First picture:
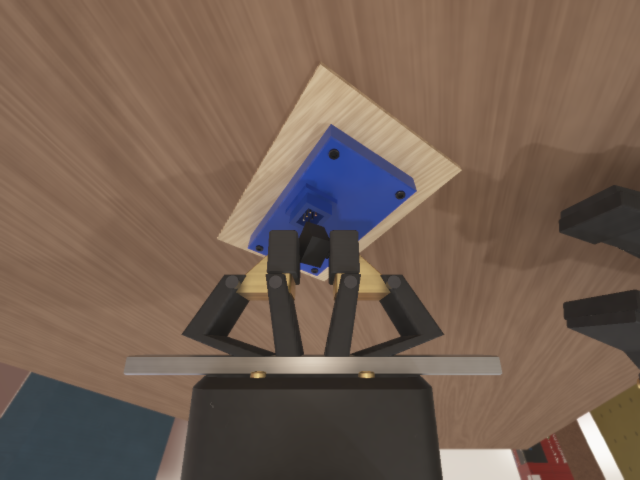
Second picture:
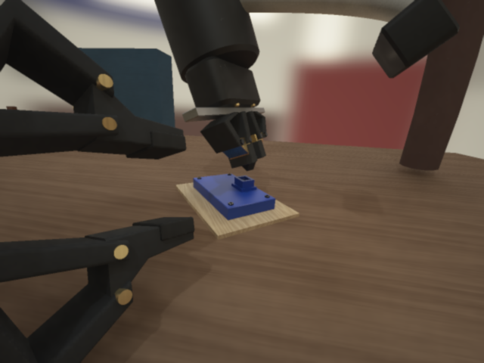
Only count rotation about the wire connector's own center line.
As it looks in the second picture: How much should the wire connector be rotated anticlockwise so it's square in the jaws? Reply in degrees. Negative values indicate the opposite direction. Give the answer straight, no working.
24

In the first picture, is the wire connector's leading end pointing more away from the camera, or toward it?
away

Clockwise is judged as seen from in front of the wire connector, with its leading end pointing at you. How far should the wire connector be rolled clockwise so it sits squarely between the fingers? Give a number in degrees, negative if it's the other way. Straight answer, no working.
24
